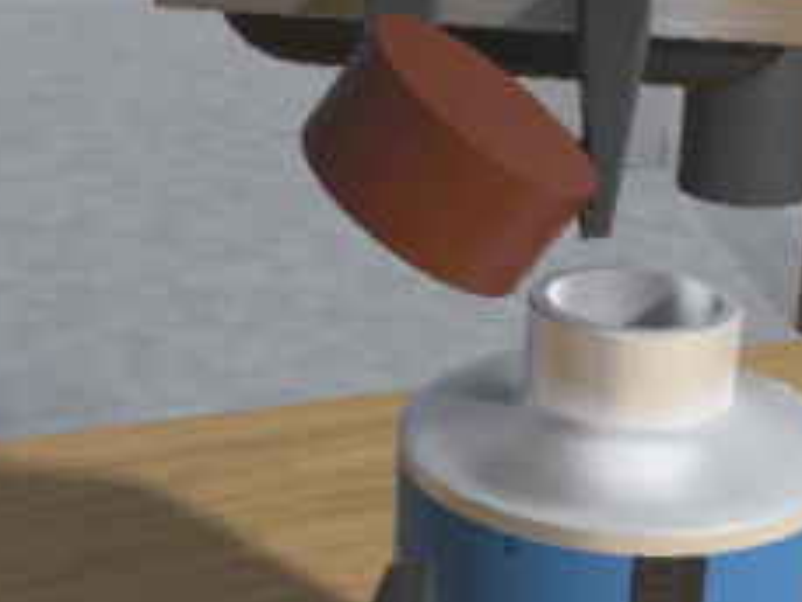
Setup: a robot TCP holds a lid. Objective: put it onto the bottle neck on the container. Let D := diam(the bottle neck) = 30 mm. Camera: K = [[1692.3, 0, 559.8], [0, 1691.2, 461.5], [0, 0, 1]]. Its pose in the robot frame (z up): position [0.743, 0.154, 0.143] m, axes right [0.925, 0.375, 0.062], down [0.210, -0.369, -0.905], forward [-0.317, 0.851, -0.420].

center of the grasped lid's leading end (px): (412, 207)
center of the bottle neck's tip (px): (635, 297)
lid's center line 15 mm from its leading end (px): (477, 121)
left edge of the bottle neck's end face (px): (532, 291)
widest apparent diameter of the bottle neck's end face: 206 px
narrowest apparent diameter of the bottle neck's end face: 68 px
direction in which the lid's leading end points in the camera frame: [-0.60, 0.69, 0.40]
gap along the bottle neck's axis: 12 mm
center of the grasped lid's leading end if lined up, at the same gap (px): (642, 214)
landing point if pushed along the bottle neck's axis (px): (410, 291)

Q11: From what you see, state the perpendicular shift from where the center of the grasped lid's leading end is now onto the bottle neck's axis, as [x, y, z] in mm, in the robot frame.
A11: [27.7, 14.6, 0.0]

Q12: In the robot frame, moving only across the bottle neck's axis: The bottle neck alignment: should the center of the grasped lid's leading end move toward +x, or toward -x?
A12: +x

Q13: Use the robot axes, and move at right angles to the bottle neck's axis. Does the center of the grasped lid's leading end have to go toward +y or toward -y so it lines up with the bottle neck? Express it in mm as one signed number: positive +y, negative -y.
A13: 15

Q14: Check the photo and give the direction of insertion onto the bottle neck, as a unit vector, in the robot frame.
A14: [0.00, 0.00, -1.00]

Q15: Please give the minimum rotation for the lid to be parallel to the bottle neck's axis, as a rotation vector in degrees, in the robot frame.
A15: [8, -33, 0]

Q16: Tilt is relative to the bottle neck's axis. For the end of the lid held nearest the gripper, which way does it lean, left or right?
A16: right

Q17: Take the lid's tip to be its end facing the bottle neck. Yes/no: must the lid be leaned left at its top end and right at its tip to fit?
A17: yes

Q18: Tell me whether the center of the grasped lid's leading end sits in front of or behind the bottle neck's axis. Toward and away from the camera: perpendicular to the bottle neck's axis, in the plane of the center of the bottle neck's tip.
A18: in front

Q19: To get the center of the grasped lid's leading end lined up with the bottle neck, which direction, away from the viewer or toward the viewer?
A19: away

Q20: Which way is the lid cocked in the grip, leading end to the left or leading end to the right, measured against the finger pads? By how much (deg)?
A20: left, 33°

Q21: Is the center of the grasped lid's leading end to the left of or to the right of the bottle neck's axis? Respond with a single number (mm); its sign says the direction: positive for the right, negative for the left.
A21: -31

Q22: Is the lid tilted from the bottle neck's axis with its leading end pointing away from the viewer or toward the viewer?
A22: away
